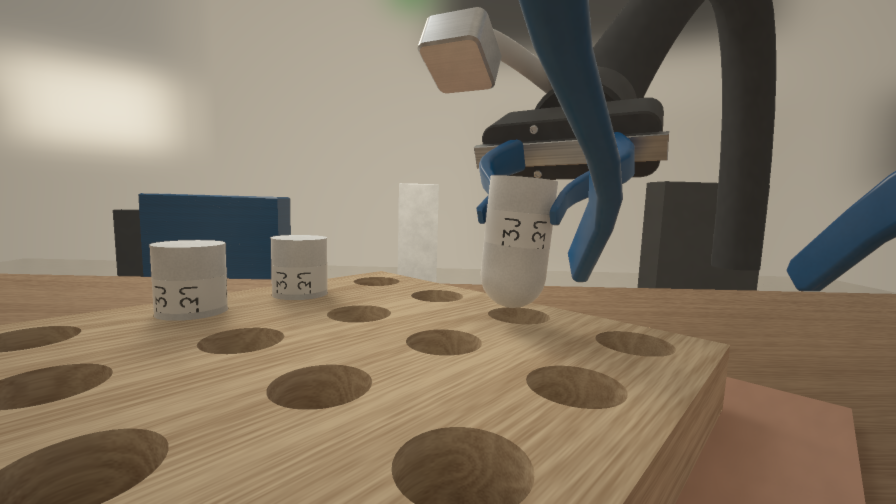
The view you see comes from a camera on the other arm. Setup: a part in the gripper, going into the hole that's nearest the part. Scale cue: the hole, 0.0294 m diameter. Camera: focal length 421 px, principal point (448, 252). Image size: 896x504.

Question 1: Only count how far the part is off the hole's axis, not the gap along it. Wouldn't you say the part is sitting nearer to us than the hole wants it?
Yes
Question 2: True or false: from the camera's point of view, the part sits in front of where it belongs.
True
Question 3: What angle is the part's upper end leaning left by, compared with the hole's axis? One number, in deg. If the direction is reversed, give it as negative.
-4
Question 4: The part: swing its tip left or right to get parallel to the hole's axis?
Right
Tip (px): (509, 306)
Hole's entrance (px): (518, 315)
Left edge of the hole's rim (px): (488, 312)
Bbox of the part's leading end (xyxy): [503, 304, 515, 307]
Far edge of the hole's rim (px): (518, 307)
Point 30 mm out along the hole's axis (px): (521, 253)
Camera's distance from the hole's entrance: 20.7 cm
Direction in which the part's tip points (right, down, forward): [-0.09, 0.99, 0.13]
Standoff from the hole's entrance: 0.75 cm
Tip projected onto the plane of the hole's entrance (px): (508, 322)
